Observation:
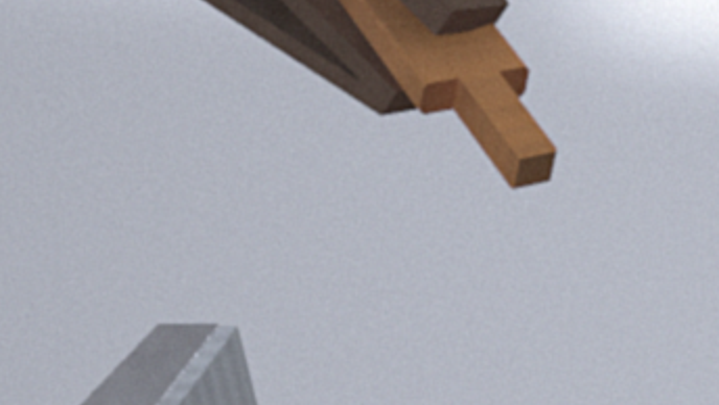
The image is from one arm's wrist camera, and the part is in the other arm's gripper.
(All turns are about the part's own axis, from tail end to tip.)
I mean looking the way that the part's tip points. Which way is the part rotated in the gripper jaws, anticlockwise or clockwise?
clockwise
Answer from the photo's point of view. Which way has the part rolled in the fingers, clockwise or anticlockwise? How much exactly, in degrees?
anticlockwise, 19 deg
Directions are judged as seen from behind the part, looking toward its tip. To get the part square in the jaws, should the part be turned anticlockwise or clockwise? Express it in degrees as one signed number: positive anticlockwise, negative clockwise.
+19
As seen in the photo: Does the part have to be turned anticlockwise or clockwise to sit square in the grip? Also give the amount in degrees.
clockwise, 19 deg
